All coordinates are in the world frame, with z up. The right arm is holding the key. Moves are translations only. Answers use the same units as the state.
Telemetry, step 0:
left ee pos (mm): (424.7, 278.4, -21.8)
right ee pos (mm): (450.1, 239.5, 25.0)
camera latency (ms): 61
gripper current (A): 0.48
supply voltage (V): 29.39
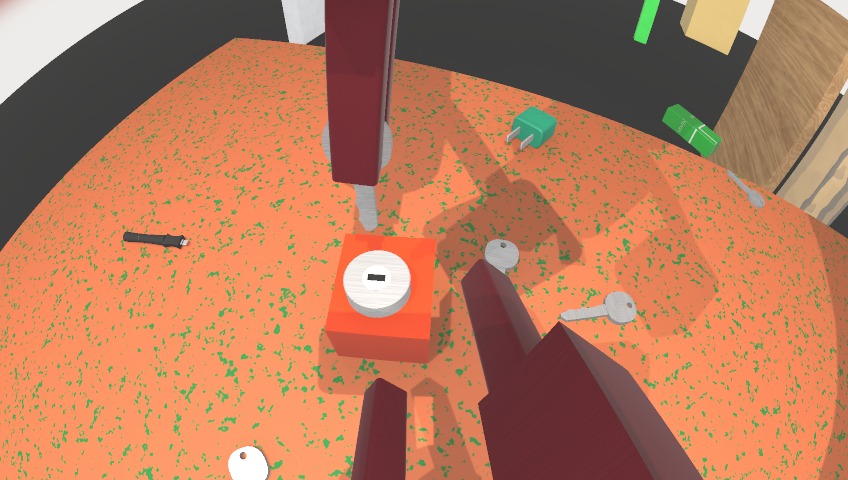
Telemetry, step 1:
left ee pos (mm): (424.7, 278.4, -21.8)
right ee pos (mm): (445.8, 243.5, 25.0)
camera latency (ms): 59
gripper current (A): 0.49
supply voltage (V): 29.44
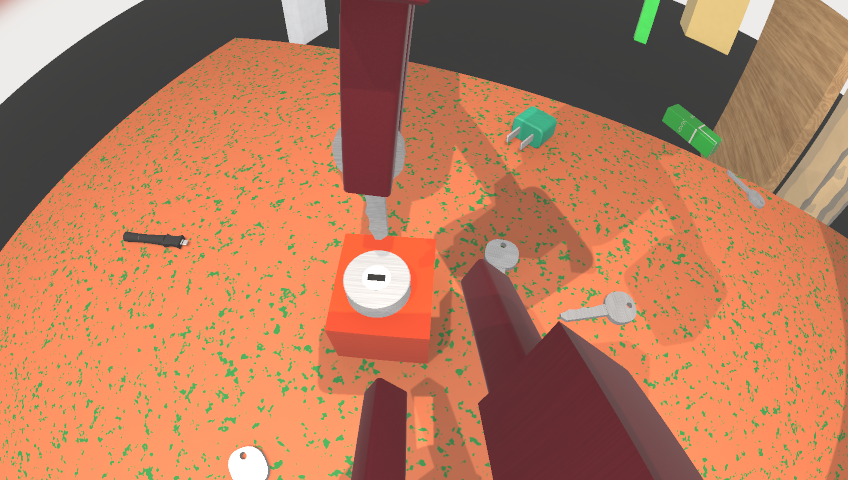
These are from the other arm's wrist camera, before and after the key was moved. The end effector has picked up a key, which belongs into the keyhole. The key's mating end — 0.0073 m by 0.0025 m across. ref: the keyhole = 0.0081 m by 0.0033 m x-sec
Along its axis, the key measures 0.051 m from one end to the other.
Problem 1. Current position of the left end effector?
(424.7, 278.4, -21.8)
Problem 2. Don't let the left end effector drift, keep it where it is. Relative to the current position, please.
(0.0, 0.0, 0.0)
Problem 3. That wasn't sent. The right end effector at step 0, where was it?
(450.1, 239.5, 25.0)
